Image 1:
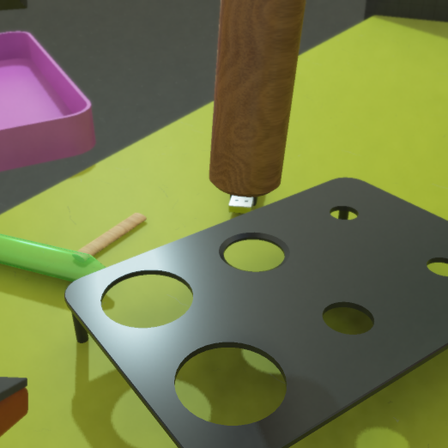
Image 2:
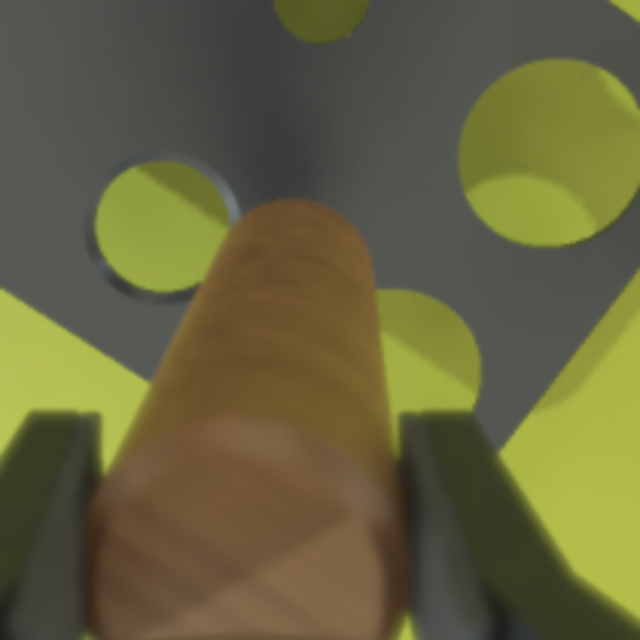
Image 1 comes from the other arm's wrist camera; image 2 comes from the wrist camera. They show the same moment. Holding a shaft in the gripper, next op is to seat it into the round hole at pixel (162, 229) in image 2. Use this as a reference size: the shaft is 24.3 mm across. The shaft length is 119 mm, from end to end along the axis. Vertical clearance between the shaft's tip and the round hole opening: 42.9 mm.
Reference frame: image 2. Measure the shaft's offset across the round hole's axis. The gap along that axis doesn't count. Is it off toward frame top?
Yes
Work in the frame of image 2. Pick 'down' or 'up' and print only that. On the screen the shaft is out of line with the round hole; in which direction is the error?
up
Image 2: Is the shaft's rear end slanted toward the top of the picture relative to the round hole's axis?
Yes
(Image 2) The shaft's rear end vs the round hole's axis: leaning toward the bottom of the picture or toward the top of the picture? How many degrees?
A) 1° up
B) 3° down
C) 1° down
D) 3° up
D
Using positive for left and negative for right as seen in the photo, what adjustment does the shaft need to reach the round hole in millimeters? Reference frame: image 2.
+22.8 mm
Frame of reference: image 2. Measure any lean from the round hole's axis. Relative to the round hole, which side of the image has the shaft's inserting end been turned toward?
Right
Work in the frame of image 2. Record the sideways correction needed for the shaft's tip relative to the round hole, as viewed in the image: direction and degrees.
Left, 4°
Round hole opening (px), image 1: (254, 251)
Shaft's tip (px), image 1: (244, 183)
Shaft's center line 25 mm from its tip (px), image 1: (251, 112)
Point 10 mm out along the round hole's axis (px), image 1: (254, 230)
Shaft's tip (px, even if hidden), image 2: (293, 275)
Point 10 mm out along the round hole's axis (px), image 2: (159, 241)
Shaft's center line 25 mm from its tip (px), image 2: (287, 309)
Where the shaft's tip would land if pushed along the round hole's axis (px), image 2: (286, 218)
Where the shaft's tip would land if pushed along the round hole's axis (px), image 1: (241, 283)
